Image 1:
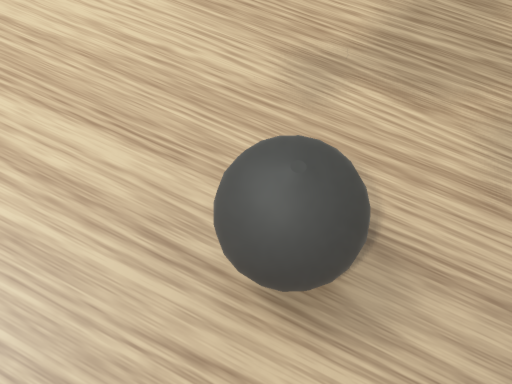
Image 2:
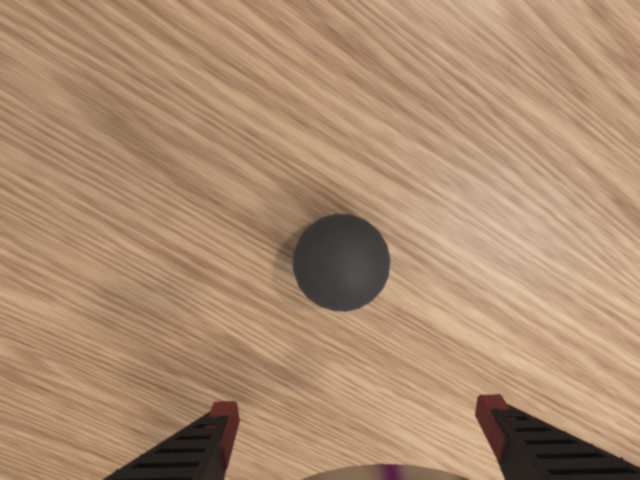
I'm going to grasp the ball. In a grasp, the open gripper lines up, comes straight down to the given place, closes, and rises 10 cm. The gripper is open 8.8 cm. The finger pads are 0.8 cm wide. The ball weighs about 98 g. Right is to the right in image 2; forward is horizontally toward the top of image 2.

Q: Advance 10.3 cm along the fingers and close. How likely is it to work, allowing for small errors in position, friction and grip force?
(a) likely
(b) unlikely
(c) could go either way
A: b
